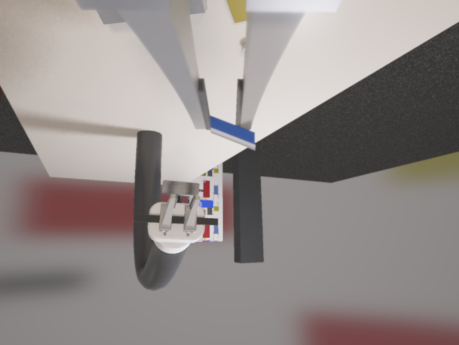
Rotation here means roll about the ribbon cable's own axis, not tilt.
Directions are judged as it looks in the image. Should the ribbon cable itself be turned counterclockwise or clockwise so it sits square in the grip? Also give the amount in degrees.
Counterclockwise, 23°
